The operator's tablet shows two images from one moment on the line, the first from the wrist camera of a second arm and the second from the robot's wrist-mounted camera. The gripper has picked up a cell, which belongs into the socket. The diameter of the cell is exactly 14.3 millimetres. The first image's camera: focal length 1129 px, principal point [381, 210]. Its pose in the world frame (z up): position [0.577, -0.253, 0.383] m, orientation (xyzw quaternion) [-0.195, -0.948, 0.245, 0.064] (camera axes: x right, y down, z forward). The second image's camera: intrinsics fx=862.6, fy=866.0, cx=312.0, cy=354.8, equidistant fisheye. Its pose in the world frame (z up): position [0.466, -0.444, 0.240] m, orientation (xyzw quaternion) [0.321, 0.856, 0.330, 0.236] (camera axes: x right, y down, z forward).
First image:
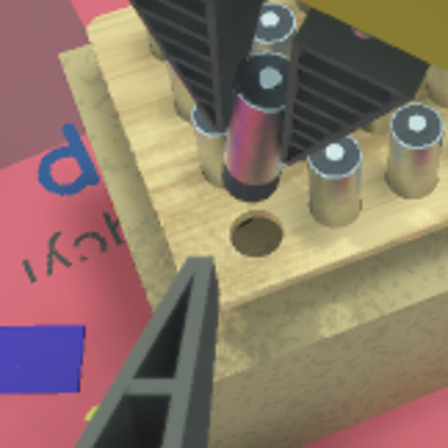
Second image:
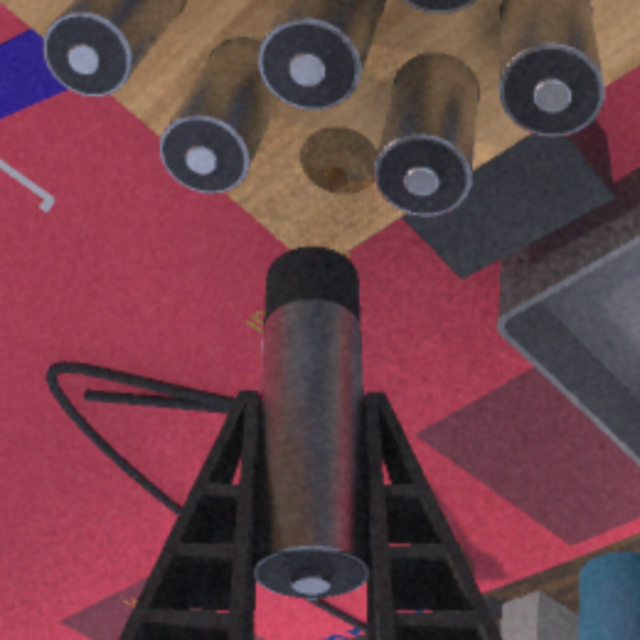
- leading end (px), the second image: [312, 278]
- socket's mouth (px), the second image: [339, 161]
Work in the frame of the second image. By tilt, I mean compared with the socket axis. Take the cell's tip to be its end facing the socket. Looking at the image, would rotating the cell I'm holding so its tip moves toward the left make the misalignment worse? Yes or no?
Yes
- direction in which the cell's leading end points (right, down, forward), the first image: [-0.18, 0.37, 0.91]
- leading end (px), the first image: [250, 176]
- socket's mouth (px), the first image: [256, 233]
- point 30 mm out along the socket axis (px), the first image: [248, 176]
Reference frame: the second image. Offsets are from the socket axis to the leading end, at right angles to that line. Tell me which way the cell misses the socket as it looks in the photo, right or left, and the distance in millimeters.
Right, 1.2 millimeters
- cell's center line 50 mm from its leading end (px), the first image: [269, 80]
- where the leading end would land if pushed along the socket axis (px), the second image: [345, 165]
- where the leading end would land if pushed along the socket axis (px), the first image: [259, 236]
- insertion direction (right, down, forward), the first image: [-0.03, 0.49, 0.87]
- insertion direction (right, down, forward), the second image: [0.19, -0.72, 0.67]
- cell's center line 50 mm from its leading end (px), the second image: [311, 576]
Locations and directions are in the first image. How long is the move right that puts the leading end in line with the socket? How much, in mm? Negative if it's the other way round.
-0.6
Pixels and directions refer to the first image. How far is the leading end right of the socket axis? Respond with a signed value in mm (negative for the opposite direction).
0.6
